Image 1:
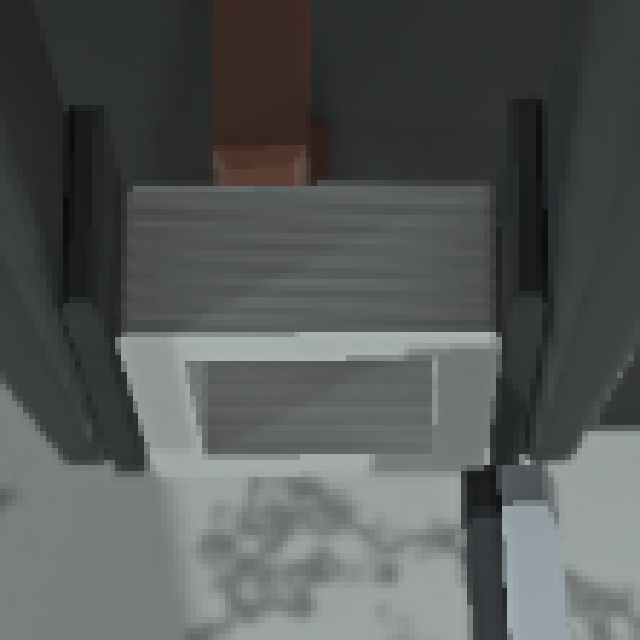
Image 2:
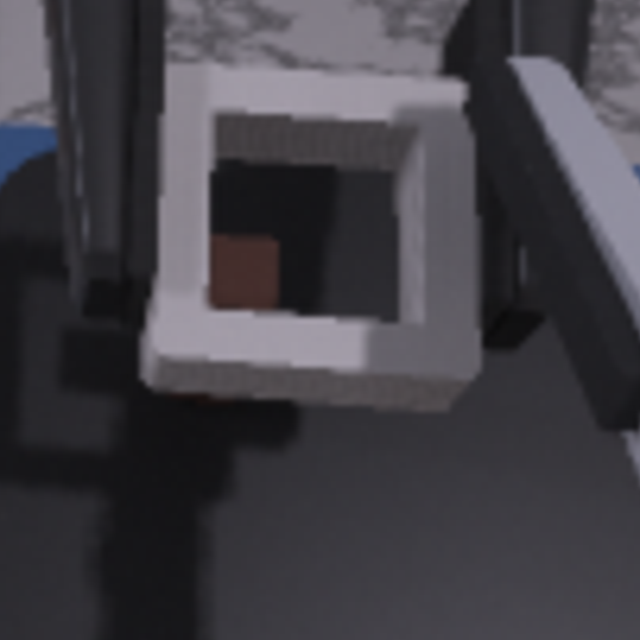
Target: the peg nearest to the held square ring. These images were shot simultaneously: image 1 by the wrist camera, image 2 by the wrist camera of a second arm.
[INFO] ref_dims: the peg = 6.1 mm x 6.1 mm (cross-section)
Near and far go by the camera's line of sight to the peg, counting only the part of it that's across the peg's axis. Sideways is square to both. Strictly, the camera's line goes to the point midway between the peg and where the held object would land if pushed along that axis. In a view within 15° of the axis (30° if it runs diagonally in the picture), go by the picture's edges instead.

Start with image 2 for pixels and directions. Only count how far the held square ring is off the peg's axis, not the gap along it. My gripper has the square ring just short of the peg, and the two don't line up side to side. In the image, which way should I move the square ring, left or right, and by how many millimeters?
Left, 3.6 mm
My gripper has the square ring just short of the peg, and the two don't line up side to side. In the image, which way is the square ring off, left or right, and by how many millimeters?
Right, 3.6 mm
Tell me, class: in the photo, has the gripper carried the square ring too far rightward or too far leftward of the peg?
It has carried it too far rightward.
